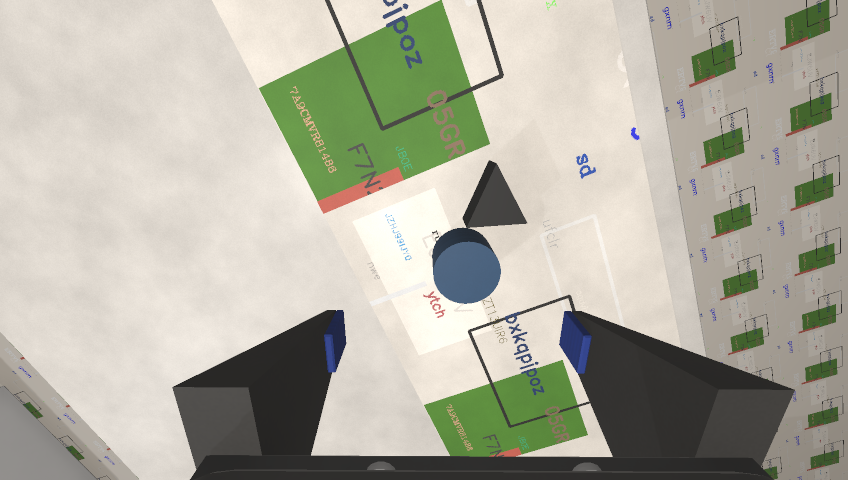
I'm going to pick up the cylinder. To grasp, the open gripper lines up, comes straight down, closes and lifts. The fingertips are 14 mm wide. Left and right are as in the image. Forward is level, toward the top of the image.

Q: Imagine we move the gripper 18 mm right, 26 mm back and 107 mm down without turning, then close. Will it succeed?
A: Yes

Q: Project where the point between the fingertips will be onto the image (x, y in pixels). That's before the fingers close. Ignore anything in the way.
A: (465, 271)
